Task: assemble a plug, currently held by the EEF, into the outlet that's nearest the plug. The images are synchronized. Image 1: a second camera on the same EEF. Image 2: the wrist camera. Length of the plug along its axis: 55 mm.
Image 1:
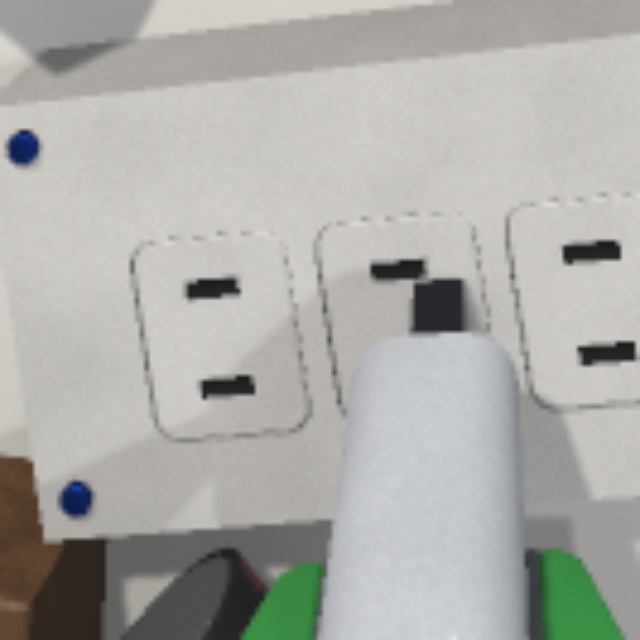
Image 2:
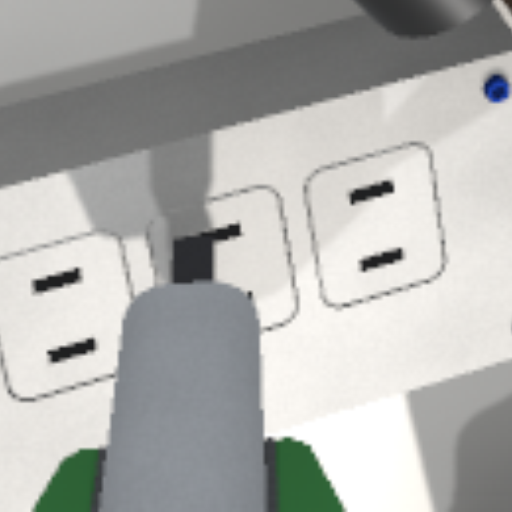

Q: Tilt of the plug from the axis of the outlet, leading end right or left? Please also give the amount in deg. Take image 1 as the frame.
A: Left, 10°

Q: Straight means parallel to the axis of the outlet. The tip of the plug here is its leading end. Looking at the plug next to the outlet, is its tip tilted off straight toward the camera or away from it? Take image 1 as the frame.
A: Its tip is tilted off toward the camera.

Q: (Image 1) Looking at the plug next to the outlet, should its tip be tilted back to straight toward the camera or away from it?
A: Its tip should be tilted back away from the camera.

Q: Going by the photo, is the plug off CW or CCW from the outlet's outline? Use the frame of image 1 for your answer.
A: It's off 8° CW.

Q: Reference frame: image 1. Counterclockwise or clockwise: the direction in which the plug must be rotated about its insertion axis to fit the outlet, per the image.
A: counterclockwise
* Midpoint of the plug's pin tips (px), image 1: (440, 331)
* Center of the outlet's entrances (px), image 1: (406, 320)
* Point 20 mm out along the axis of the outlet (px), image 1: (369, 430)
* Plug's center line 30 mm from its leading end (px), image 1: (431, 537)
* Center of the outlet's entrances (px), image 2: (224, 270)
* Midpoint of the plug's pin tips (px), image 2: (195, 278)
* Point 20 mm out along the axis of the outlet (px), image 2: (245, 384)
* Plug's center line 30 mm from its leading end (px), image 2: (188, 451)
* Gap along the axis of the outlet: 1.2 mm
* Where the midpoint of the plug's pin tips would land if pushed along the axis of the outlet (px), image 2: (194, 272)
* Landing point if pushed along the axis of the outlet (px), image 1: (442, 325)

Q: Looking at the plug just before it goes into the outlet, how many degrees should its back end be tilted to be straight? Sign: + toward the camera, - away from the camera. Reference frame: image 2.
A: -6°

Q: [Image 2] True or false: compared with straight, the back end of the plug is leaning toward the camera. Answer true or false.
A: true
